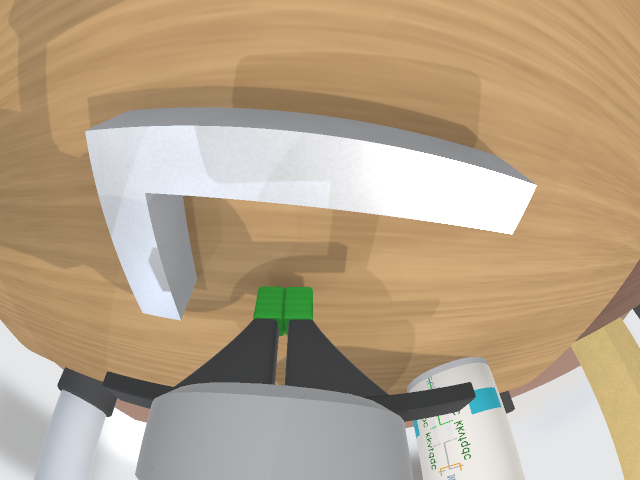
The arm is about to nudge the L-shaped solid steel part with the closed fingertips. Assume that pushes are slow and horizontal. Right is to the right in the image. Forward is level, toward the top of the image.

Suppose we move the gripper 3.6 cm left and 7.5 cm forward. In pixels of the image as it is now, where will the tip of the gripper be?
(143, 105)

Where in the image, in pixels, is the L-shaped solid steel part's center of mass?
(255, 187)

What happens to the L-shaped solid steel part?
It slides, and turns clockwise by about 25° (seen from above).
